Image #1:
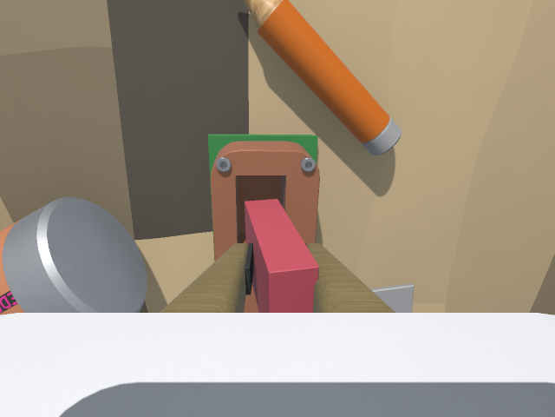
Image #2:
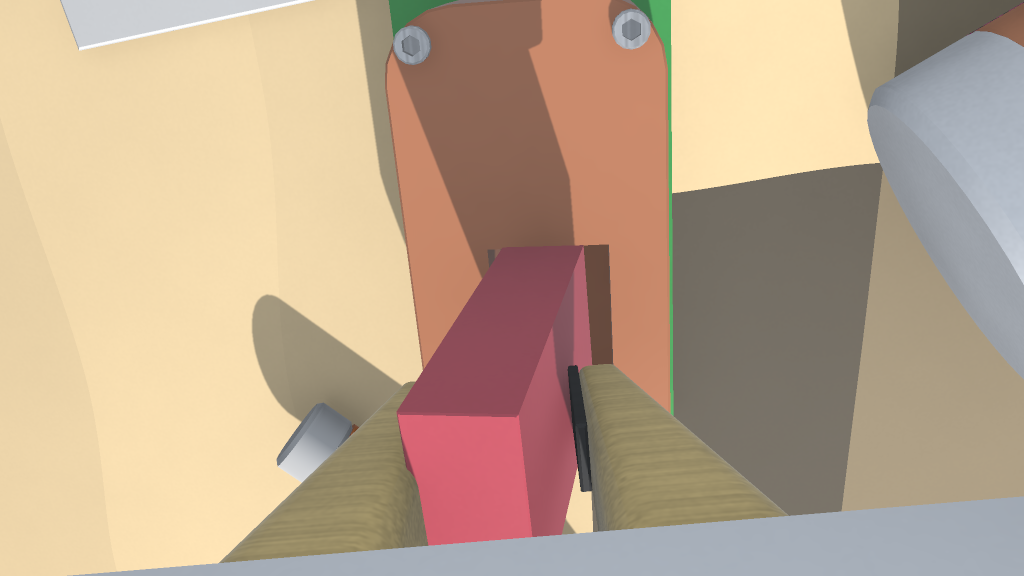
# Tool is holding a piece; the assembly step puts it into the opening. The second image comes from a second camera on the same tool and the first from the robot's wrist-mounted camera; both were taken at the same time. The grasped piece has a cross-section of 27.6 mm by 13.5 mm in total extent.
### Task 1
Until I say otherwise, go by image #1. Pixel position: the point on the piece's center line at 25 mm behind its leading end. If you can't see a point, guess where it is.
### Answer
(273,261)

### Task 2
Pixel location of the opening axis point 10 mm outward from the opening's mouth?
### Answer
(261,224)

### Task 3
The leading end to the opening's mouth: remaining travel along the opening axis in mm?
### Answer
4.4 mm

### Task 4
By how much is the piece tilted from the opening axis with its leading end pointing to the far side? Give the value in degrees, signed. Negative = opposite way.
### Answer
-1

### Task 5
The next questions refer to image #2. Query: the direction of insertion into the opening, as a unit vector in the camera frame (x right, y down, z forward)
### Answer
[0.09, -0.38, 0.92]

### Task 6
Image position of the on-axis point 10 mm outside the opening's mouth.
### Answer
(551,365)

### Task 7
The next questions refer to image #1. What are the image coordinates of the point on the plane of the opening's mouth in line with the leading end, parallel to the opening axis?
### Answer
(261,226)

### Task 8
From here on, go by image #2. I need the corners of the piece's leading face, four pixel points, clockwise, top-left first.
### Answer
(502,246), (583,244), (594,393), (519,392)

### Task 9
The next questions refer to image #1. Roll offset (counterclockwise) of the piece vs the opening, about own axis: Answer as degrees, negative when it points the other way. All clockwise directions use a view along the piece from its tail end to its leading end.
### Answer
1

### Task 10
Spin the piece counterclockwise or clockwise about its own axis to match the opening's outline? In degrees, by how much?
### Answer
1° clockwise

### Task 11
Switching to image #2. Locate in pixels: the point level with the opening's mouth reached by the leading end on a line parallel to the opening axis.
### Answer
(551,311)

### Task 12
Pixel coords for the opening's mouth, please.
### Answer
(553,339)

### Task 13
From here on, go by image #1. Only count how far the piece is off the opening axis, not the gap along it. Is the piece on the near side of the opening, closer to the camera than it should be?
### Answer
No

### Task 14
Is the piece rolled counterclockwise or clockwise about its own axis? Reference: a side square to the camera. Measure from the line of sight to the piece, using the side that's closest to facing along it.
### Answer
clockwise

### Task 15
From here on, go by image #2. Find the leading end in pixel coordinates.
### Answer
(549,322)

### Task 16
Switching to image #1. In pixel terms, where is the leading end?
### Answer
(261,230)

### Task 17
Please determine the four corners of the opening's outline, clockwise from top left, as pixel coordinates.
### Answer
(235,175), (286,175), (283,250), (237,251)

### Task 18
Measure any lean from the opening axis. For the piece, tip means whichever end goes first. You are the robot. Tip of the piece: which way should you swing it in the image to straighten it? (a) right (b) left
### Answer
a

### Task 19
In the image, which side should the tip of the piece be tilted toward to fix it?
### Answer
Right

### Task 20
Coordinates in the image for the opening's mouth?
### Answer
(260,214)
